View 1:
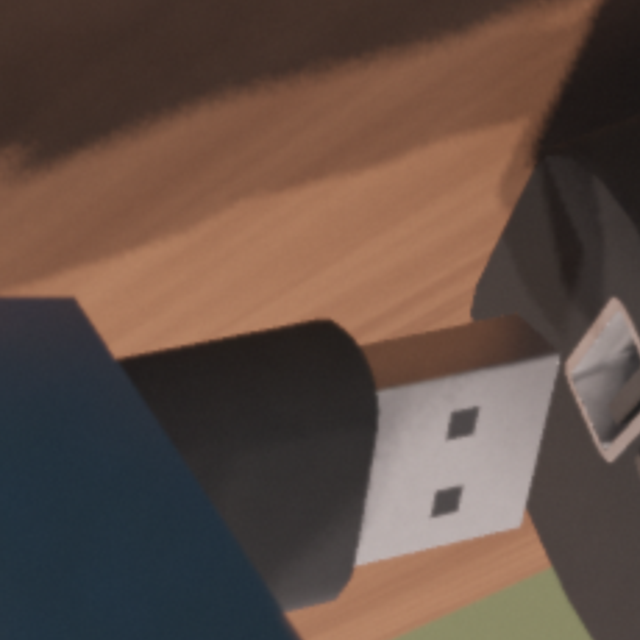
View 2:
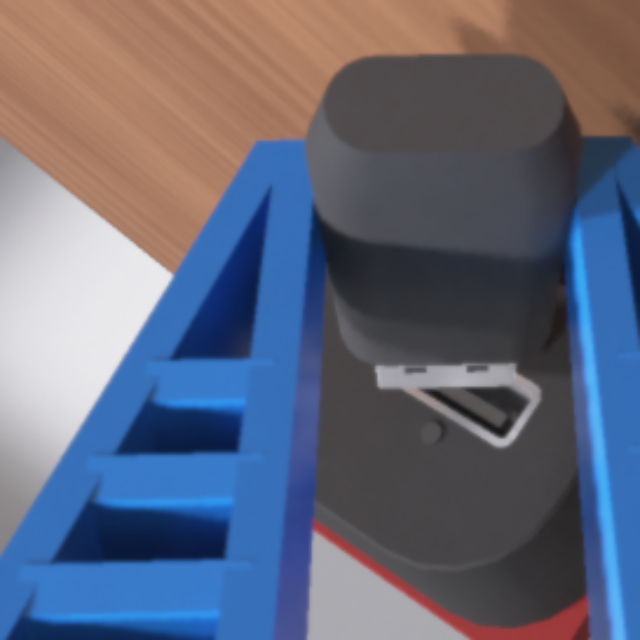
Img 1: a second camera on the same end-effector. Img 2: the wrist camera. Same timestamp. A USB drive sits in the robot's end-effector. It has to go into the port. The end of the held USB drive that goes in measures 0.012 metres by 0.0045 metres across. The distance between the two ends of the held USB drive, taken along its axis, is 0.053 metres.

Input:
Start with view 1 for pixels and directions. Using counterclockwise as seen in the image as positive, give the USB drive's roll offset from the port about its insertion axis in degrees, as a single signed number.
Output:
36
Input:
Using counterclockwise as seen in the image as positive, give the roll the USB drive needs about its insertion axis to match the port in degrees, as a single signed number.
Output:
-36
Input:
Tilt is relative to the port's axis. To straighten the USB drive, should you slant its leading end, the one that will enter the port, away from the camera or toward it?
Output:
toward
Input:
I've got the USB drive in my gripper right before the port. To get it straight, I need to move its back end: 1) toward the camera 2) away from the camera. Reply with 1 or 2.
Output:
2
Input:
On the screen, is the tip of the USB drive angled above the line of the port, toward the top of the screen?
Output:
No
